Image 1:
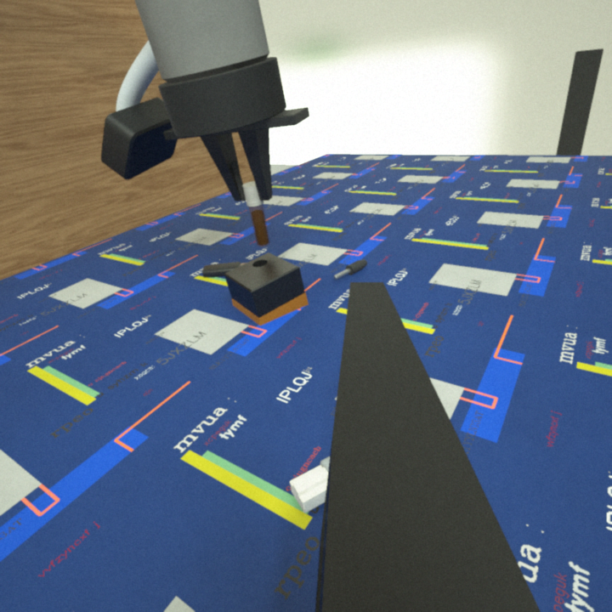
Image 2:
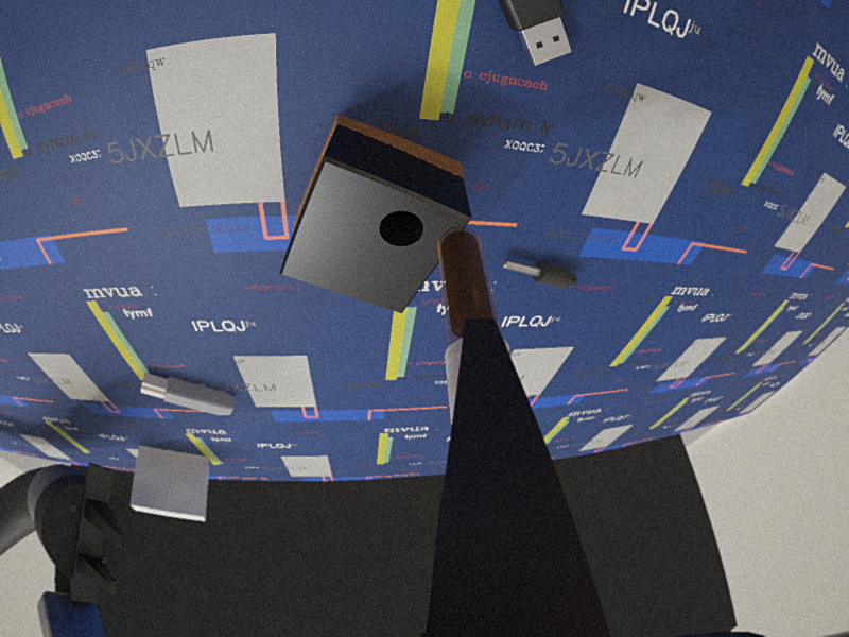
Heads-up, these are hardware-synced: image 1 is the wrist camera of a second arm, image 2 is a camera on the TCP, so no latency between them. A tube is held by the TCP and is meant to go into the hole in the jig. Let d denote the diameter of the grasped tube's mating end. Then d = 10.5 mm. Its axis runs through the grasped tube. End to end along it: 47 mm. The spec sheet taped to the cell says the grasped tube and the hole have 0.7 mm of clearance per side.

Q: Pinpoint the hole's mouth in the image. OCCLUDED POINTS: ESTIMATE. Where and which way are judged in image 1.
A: (260, 263)

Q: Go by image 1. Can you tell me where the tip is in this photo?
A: (263, 244)

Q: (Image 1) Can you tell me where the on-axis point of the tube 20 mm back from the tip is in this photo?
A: (258, 219)

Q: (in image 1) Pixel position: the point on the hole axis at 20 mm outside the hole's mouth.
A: (253, 239)

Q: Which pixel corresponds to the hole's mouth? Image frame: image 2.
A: (401, 229)

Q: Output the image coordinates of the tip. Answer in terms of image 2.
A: (458, 241)

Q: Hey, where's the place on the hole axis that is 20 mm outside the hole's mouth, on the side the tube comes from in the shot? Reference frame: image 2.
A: (400, 280)

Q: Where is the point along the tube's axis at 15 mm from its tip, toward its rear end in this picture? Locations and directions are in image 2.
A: (466, 285)

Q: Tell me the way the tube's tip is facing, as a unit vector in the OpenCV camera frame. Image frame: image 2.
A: [-0.05, -0.78, 0.62]

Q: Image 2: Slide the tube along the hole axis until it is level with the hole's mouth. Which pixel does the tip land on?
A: (455, 220)

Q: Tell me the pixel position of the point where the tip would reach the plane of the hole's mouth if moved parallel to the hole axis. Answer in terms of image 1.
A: (266, 254)

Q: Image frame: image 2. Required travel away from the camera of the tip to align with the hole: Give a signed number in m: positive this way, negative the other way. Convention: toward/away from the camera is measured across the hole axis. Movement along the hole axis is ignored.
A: +0.0016

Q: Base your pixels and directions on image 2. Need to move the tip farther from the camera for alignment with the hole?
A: Yes

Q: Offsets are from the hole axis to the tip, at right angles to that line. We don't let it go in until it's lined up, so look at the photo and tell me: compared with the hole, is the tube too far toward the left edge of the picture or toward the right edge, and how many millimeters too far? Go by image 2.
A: Toward the right edge, 14.4 mm

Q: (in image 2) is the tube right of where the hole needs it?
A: yes

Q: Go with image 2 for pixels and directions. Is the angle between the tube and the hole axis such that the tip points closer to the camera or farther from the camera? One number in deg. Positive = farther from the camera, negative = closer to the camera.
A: -3

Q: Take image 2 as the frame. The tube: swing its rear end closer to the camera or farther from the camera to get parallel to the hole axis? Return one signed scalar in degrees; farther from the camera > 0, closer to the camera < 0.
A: -3
